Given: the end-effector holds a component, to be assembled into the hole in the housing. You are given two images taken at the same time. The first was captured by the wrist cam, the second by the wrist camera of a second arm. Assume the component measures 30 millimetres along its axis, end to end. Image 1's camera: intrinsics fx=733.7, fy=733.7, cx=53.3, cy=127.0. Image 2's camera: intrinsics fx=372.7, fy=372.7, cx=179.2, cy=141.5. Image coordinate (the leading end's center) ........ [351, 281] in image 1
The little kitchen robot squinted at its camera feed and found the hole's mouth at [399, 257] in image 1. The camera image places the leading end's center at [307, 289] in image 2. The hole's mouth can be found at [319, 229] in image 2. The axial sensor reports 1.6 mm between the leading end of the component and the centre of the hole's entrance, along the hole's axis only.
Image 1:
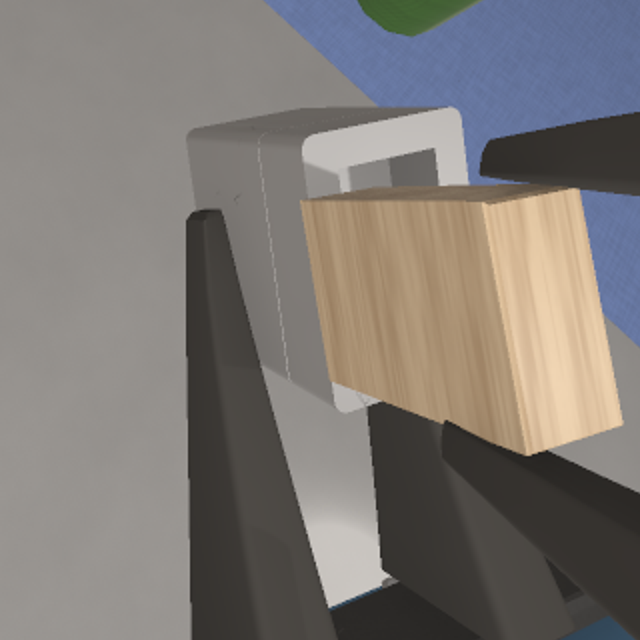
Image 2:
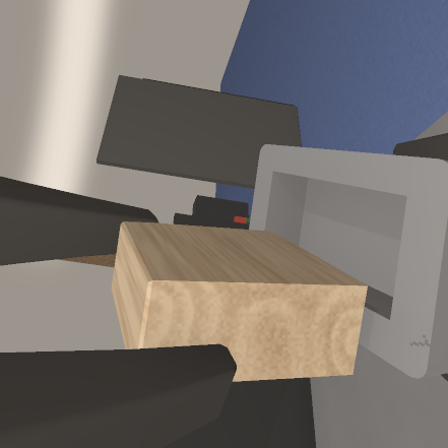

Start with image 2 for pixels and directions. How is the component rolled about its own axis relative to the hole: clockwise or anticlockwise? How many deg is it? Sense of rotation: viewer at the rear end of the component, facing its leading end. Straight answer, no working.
clockwise, 2 degrees

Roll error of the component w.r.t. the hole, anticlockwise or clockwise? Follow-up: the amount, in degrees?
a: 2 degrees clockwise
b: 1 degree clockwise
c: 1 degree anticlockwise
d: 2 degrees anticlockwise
a

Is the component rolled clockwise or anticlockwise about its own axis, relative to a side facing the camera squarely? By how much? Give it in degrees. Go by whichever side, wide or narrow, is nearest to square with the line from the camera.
clockwise, 24 degrees
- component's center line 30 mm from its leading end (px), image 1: [554, 315]
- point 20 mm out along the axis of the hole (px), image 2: [216, 224]
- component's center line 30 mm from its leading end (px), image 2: [127, 285]
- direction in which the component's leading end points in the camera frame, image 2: [0.95, 0.13, 0.29]
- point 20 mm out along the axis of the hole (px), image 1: [528, 290]
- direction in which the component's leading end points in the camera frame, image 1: [-0.27, 0.09, 0.96]

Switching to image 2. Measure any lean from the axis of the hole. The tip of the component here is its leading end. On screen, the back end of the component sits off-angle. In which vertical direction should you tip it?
Down

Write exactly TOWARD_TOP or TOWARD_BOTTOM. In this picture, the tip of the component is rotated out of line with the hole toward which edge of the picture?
TOWARD_BOTTOM

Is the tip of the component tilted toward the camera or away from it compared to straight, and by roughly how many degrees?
Toward the camera, 7°

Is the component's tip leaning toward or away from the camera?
It's leaning toward the camera.
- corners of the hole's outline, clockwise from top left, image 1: [338, 168], [434, 147], [457, 339], [363, 369]
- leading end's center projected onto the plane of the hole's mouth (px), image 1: [343, 278]

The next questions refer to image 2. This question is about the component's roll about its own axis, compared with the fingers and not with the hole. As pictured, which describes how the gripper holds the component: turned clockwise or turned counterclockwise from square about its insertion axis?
It's held turned counterclockwise from square.

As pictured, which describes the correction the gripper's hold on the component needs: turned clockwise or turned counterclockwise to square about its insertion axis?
It needs to be turned clockwise.
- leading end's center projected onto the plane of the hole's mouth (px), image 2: [315, 289]

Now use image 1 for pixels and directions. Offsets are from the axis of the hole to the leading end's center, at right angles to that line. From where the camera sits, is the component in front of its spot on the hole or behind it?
in front

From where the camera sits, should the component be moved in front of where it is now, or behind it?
behind
